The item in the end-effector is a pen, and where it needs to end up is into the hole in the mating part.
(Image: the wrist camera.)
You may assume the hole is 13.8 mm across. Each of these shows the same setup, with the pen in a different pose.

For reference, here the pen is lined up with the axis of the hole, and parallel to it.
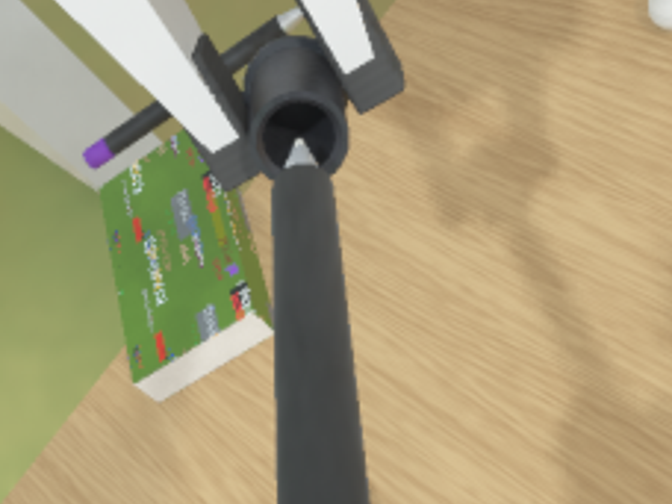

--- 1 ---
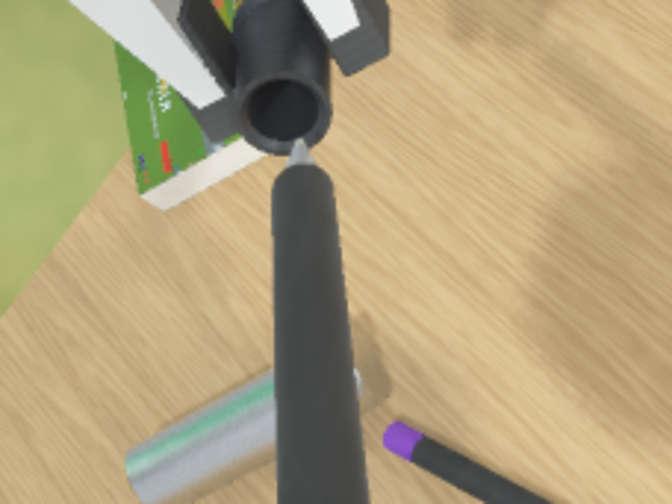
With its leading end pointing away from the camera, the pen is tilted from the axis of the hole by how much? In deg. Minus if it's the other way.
+15

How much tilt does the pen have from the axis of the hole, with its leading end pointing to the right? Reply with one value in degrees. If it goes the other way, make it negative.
-1

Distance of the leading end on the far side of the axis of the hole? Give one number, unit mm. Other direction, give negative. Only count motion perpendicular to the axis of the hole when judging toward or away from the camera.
+0.2

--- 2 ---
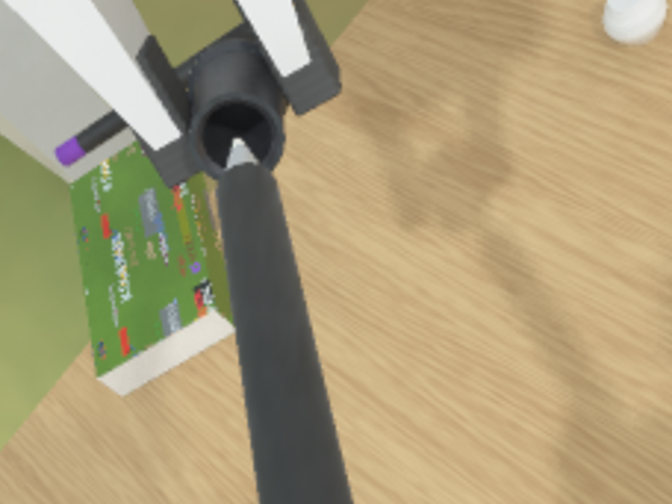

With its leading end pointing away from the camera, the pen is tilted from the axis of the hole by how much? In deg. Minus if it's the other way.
0

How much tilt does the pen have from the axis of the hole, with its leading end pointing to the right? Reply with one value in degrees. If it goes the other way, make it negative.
-5

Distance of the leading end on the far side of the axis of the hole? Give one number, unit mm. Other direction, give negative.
-4.0

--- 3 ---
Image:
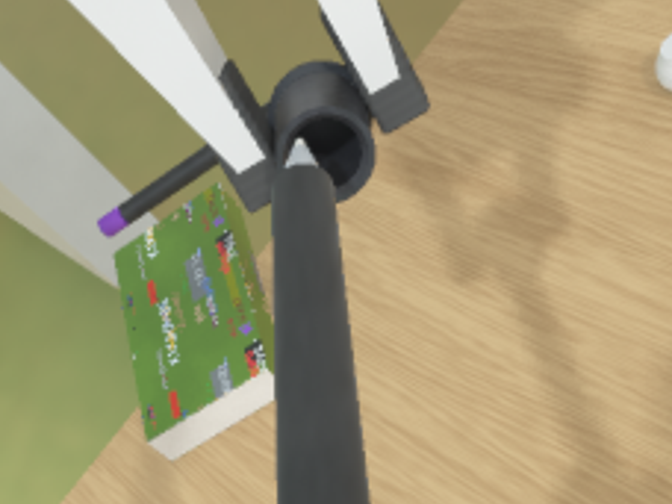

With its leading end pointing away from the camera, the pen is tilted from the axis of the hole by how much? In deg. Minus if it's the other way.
-4

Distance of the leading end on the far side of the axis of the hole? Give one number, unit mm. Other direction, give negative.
-3.6

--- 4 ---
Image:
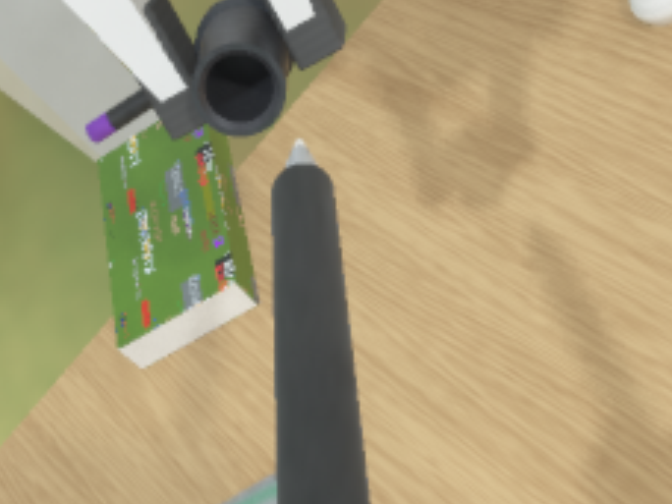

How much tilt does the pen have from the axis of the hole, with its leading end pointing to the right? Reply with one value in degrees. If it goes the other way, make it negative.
-2

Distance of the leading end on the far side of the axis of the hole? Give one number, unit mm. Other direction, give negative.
+1.5

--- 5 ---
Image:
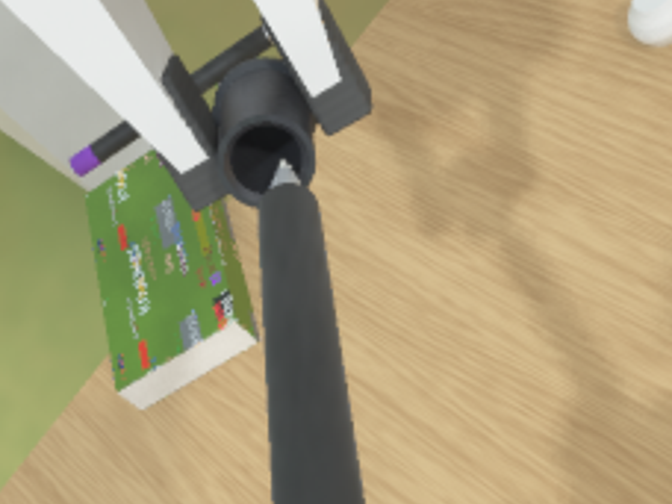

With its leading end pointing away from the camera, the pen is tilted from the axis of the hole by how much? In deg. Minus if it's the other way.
+2

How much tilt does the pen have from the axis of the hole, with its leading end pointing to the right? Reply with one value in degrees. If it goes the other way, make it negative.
-1

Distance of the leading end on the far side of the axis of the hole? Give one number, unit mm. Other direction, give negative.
+0.1

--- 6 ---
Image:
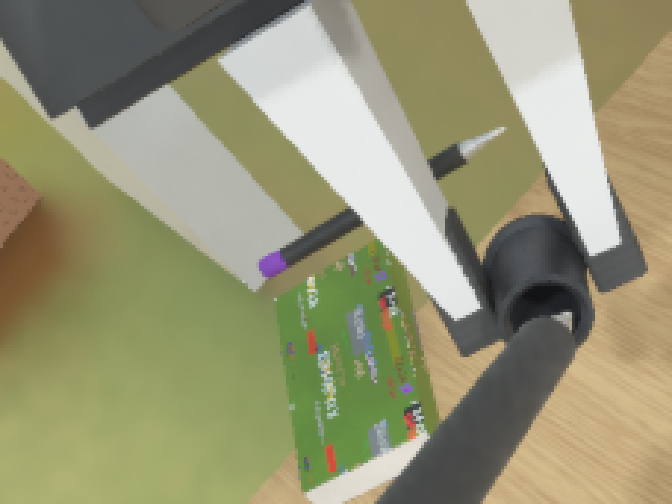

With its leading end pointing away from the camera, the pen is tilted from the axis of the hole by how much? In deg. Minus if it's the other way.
+15

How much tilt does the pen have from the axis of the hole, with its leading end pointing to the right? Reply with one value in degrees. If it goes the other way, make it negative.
+13

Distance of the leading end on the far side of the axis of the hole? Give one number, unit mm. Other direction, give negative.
-1.5

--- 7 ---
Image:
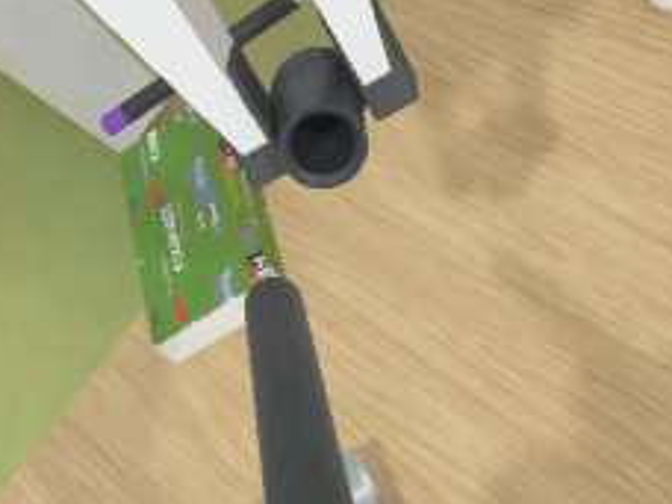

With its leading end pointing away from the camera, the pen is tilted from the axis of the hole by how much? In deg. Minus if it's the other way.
+14

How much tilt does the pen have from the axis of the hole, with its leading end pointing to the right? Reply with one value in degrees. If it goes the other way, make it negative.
-3

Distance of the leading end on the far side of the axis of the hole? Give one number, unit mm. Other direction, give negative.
+12.3
